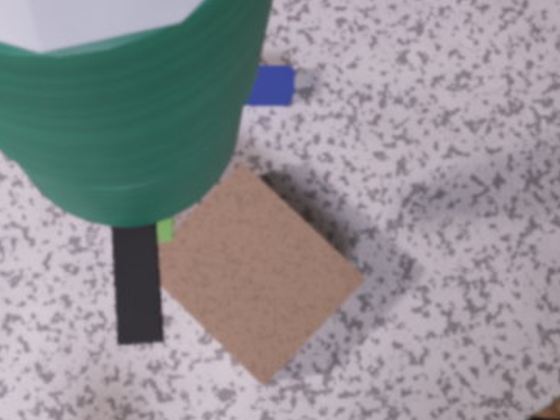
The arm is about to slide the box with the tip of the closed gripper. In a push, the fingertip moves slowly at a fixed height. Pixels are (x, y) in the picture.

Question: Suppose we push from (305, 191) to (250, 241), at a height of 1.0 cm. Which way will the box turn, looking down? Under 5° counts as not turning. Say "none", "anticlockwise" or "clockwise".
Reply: anticlockwise
